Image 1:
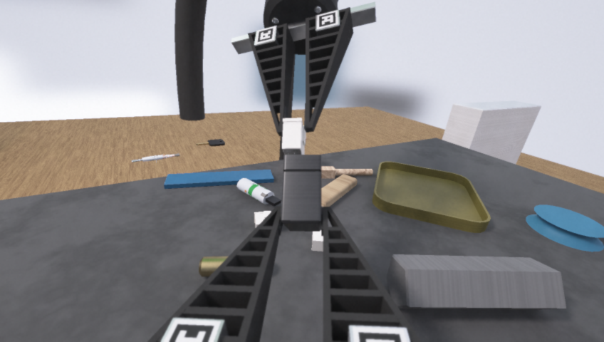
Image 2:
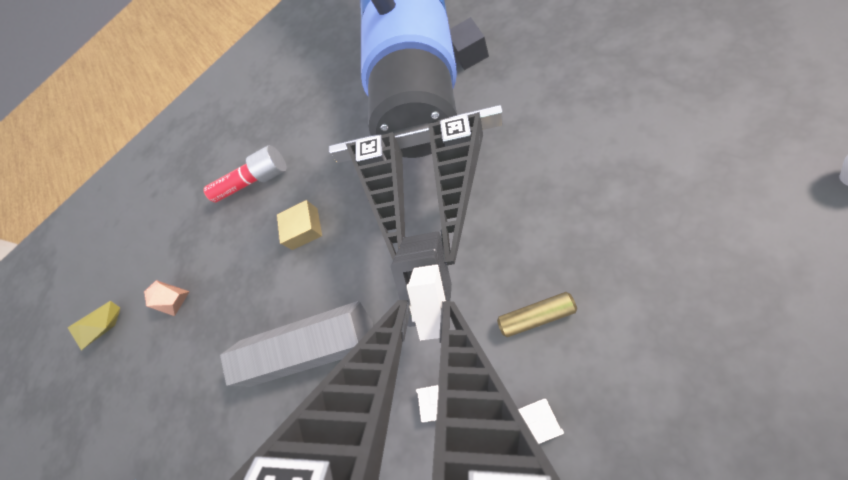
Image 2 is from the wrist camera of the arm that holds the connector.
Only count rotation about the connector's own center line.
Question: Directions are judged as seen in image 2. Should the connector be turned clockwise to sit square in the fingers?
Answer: yes
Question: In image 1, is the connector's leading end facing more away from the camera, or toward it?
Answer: toward
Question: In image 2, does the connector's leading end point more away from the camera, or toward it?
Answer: away
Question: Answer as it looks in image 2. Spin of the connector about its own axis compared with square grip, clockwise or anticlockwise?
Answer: anticlockwise
